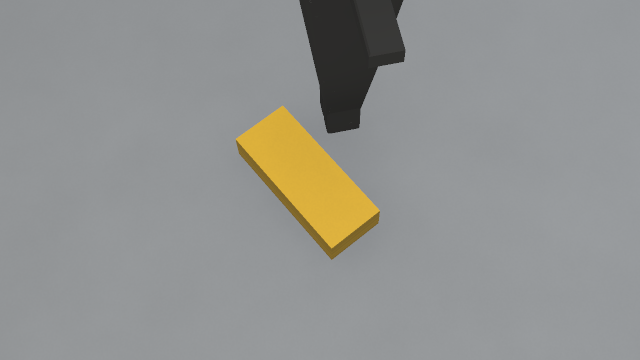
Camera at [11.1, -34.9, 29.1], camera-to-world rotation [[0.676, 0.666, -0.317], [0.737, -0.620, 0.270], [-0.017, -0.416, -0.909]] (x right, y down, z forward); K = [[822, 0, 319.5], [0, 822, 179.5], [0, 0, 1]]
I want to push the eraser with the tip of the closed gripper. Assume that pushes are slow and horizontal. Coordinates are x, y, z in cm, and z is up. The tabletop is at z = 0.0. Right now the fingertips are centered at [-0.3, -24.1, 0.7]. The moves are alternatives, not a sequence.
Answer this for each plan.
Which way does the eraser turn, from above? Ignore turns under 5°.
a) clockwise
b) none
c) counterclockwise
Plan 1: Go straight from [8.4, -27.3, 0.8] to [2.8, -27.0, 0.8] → b
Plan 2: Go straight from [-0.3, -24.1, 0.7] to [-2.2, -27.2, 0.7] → c
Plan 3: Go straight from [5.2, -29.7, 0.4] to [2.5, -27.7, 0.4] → c
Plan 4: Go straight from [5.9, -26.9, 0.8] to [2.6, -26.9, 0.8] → b
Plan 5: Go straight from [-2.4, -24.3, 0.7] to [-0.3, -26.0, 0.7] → c
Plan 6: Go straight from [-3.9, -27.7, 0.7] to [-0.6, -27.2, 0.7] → b
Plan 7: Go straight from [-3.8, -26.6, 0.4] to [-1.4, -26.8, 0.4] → b
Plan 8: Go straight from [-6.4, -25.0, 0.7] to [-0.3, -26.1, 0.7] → a
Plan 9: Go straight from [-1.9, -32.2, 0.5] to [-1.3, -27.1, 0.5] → a
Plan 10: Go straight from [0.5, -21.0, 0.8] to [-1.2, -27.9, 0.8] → c
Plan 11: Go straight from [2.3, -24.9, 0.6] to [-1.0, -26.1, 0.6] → c
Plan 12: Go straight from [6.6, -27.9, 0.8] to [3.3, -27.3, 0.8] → b
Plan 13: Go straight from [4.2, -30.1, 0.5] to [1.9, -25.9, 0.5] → c
